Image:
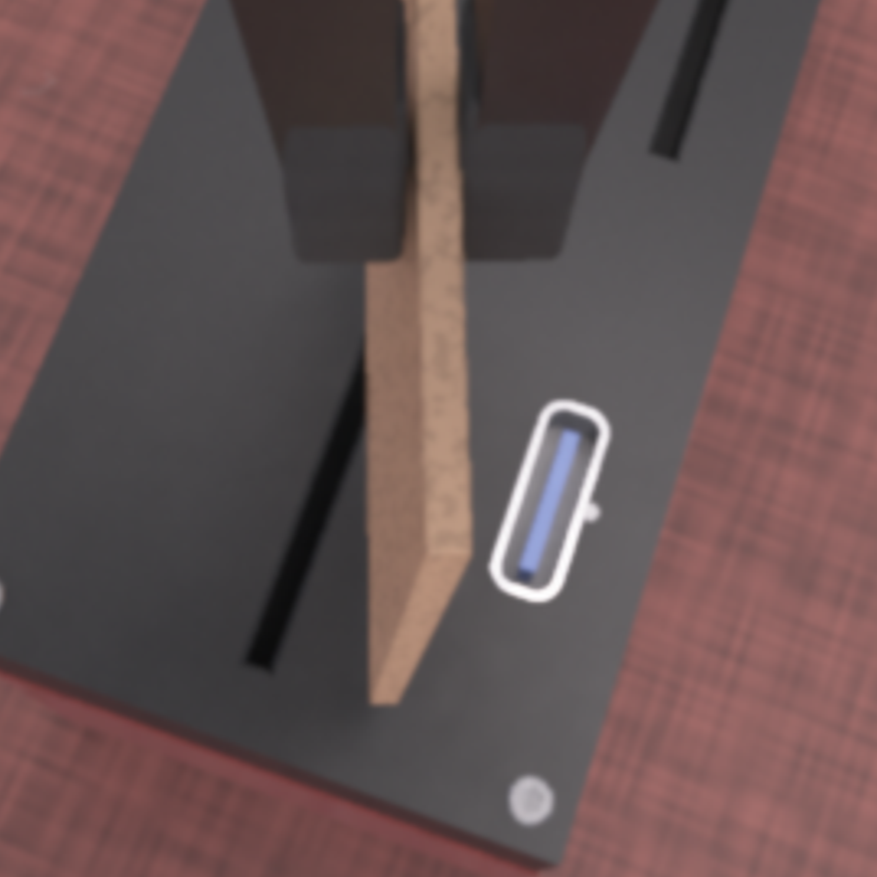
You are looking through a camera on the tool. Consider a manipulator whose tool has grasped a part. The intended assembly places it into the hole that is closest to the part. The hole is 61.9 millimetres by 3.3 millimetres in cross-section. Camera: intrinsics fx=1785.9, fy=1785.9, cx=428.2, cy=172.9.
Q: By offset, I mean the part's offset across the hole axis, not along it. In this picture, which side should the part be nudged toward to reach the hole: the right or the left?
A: It should be nudged toward the left.

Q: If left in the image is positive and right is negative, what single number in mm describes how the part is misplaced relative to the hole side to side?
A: -4.2 mm

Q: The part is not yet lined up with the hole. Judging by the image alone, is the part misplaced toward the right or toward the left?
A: Toward the right

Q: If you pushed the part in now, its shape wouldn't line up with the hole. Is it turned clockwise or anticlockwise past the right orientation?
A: It's turned anticlockwise past it.

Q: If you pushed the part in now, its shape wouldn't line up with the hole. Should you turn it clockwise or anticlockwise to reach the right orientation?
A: Turn it clockwise.

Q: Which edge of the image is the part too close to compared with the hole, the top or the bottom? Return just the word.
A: bottom

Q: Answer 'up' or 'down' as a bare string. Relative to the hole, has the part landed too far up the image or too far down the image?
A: down

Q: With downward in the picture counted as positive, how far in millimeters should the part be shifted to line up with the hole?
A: -4.3 mm

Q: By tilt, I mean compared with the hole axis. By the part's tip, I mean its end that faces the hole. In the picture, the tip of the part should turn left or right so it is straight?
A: right

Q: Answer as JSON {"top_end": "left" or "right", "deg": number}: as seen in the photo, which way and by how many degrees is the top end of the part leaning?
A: {"top_end": "right", "deg": 2.8}
